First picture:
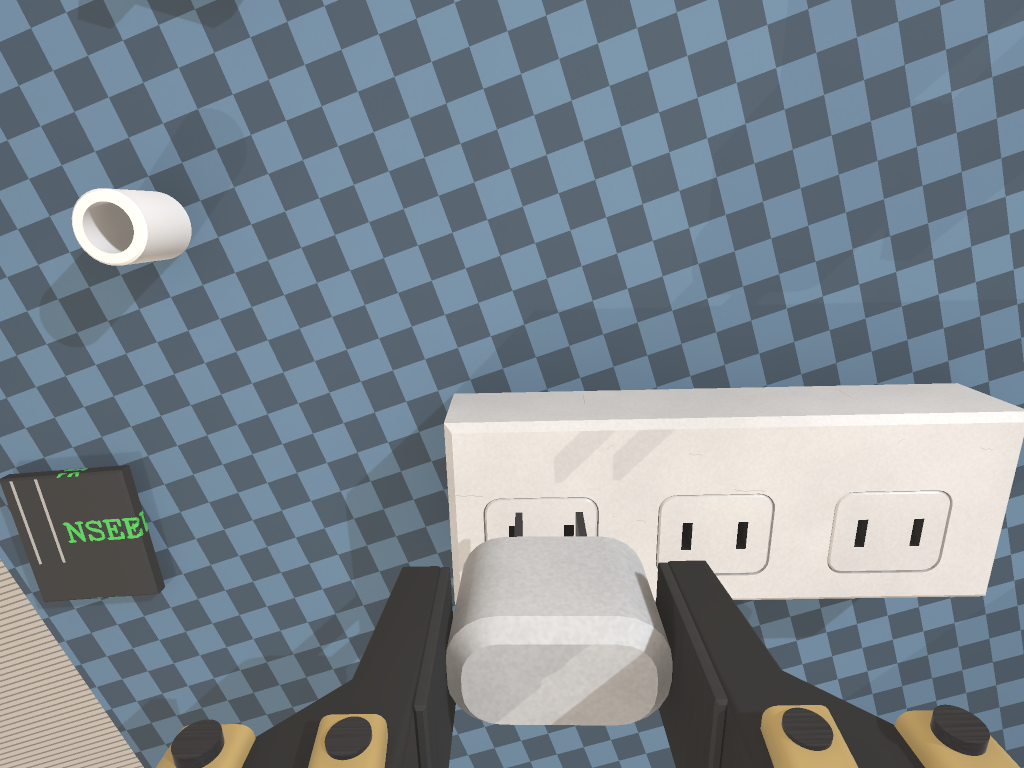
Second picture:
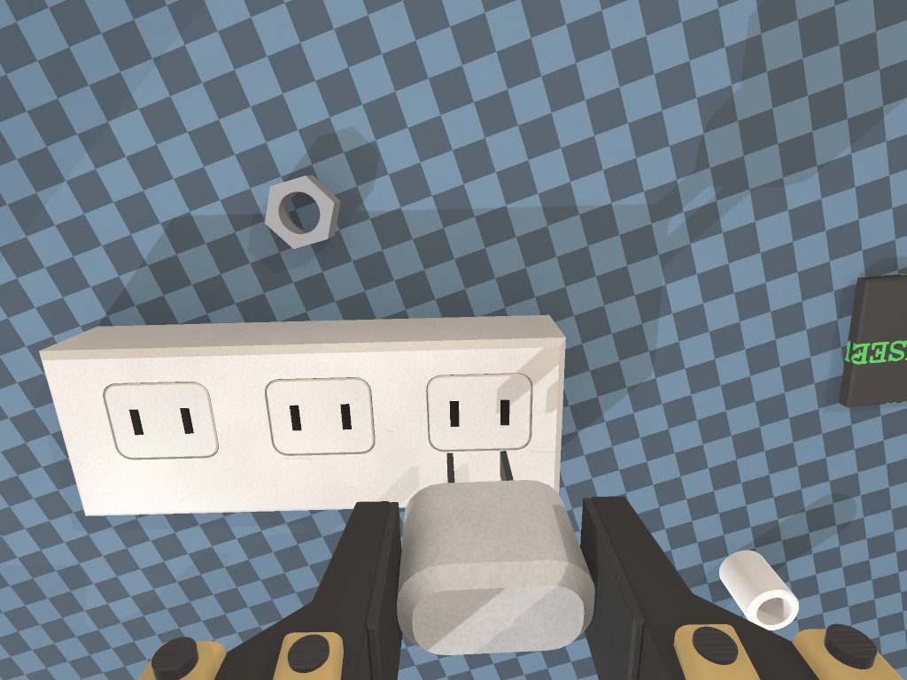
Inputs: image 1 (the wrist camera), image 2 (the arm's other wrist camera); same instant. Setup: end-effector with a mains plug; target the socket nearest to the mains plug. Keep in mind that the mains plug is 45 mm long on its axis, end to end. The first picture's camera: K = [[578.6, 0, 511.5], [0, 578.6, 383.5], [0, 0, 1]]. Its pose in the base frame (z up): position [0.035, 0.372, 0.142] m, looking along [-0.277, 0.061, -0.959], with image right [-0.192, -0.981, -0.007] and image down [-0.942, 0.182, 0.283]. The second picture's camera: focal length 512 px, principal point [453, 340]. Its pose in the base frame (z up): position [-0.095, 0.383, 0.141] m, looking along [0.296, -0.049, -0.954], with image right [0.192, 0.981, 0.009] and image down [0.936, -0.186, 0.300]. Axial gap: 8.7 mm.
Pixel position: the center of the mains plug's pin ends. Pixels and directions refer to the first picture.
[549, 524]

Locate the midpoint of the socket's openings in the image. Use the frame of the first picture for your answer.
[541, 539]

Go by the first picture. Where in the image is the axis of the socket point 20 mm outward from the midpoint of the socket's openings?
[545, 593]

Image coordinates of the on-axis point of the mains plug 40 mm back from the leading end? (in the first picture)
[557, 658]

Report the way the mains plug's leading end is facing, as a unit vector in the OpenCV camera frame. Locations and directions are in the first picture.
[0.03, -0.26, 0.97]

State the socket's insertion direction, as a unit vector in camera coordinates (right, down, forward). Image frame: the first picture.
[0.01, -0.28, 0.96]

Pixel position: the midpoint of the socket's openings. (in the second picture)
[479, 413]

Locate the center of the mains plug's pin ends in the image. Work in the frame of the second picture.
[476, 462]

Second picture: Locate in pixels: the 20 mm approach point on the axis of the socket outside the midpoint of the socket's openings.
[485, 454]

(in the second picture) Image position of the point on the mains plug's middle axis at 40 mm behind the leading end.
[494, 594]

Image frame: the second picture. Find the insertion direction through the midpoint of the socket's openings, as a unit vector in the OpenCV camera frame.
[-0.01, -0.30, 0.95]

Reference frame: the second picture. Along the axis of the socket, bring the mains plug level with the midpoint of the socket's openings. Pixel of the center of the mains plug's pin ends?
[474, 444]

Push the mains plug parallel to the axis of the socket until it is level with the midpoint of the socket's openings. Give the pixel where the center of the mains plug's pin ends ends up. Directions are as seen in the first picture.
[547, 505]

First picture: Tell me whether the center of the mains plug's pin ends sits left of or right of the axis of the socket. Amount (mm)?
Right, 2.0 mm

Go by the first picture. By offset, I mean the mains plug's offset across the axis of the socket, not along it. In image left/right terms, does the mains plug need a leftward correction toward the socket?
Yes

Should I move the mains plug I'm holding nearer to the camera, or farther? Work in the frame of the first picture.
I should move it farther.

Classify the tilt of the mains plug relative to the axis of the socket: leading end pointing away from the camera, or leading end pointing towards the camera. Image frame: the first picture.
Away

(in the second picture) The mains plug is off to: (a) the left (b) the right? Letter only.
a

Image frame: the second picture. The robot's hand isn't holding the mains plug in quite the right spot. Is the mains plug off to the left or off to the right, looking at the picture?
It's off to the left.

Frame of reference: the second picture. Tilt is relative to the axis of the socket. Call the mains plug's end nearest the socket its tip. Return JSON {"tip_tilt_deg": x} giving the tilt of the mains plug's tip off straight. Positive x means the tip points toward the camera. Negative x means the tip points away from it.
{"tip_tilt_deg": 1.8}

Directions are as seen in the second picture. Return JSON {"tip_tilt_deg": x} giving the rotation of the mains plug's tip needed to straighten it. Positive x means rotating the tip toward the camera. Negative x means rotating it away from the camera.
{"tip_tilt_deg": -1.8}
